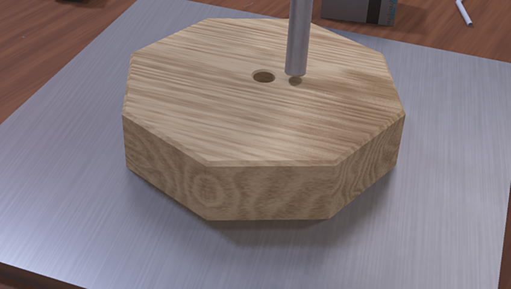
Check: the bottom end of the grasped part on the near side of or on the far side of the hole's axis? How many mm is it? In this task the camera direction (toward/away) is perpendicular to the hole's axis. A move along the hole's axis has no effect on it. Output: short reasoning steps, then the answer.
Lower end at [294, 74], hole at [264, 75]
Gap along the axis ≈ 2.4 mm
Pushed straight in, it lands at [294, 80]
Its miss has a component of 2.7 px to the near side
Scale that way ≈ 1.43 px/mm
Offset = 2.7 / 1.43 = 1.9 mm
Answer: near side, 1.9 mm

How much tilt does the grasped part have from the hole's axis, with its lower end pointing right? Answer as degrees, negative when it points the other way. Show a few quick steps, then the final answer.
Lower end at [294, 74]
20 mm back along its center line: [299, 20]
If it were straight, that would be at [298, 25]
The difference has a component of 1.1 px right
At about 2.83 px/mm, that's 1.1 / 2.83 = 0.4 mm
Its tail end leans asin(0.4 / 20) = 1° that way, so its lower end points left
Answer: -1

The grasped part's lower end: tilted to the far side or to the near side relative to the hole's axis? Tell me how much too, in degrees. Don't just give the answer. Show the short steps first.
If it were straight, the grasped part would be seen about 59° from end-on
It's seen about 78° from end-on
Its tail end leans 78 - 59 = 19° to the far side, so its lower end points to the near side
Answer: near side, 19 degrees

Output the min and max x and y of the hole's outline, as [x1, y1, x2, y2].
[253, 70, 275, 81]

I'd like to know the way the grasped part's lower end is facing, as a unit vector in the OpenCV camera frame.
[-0.07, 0.95, 0.30]

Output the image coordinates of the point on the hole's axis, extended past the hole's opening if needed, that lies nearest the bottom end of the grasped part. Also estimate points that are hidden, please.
[264, 70]
